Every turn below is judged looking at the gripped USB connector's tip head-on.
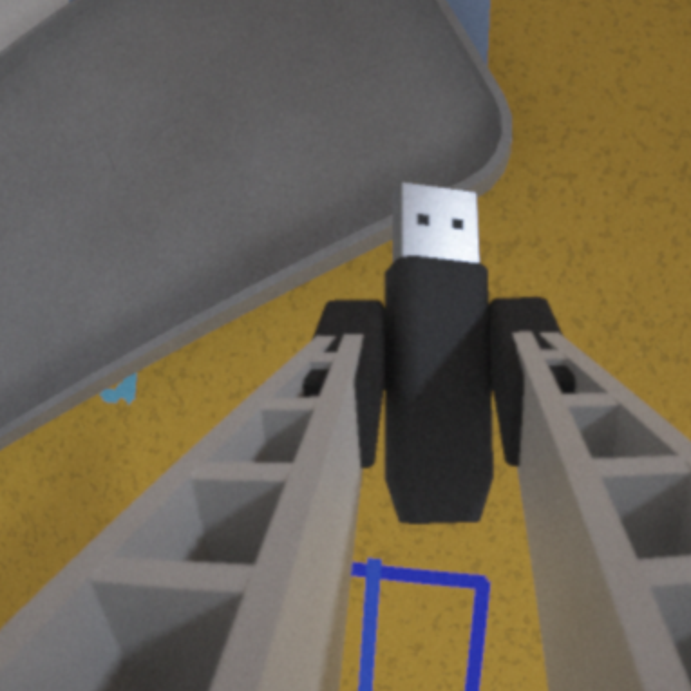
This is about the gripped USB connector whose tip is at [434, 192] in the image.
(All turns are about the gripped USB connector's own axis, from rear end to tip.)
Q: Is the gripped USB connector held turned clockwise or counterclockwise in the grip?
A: counterclockwise

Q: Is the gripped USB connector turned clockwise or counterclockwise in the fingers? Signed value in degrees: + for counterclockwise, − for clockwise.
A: 20
